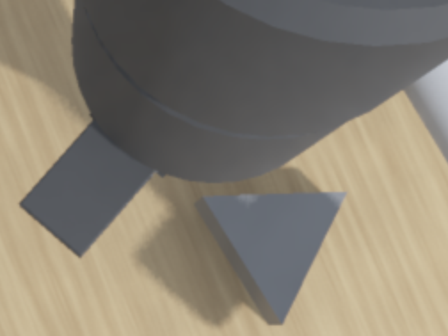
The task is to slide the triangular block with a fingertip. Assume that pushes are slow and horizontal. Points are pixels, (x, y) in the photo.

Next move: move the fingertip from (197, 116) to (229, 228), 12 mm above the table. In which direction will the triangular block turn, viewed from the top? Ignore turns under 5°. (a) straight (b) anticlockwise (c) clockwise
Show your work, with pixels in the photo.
In the photo, it goes mostly down.
The center of mass is at (270, 240).
The push's line passes left of the center of mass.
Pushing down, left of the center of mass, turns it counterclockwise.
Answer: b
